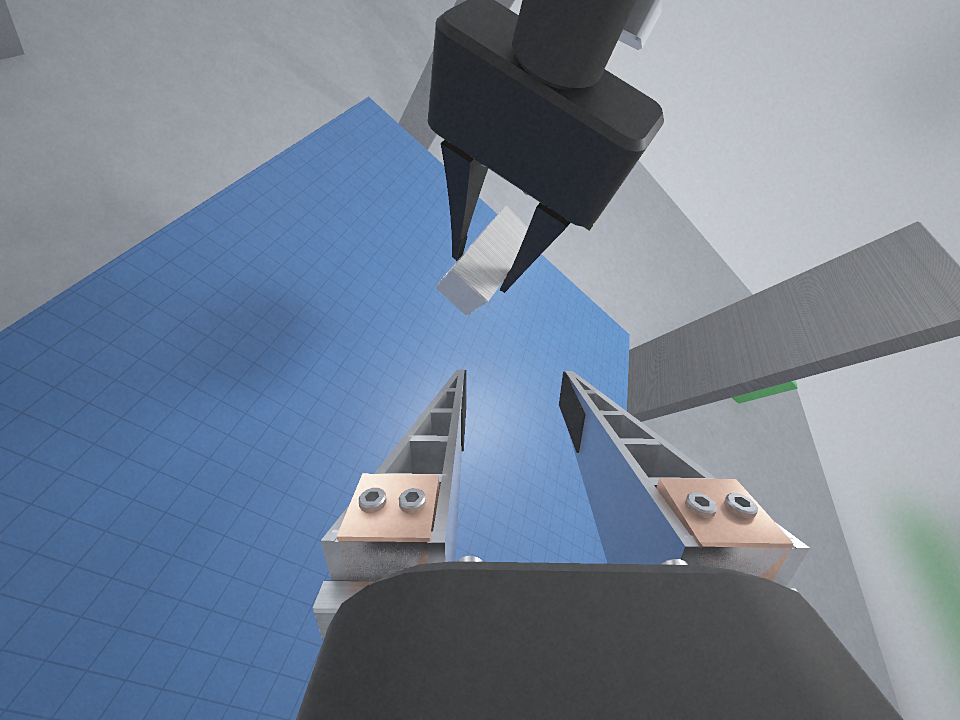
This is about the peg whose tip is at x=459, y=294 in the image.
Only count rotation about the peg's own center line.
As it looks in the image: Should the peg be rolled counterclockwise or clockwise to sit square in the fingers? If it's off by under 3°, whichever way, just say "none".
counterclockwise
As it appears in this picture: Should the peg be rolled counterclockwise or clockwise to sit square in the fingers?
counterclockwise
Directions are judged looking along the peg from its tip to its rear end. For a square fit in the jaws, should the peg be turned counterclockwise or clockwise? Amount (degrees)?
counterclockwise, 18°
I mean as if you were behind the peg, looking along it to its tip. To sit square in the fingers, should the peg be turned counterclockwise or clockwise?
clockwise
